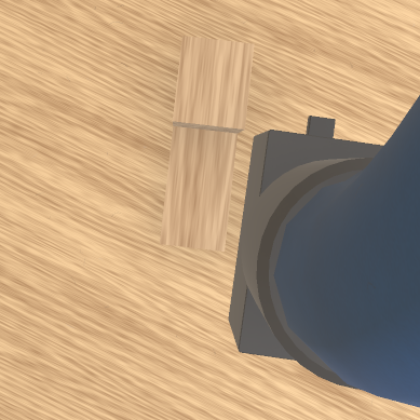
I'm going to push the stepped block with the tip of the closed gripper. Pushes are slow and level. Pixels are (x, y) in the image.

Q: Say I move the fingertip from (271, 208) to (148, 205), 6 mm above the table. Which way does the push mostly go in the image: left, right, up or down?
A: left

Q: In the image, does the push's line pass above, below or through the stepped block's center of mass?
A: Below it

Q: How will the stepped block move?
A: It slides, and turns clockwise by about 45° (seen from above).
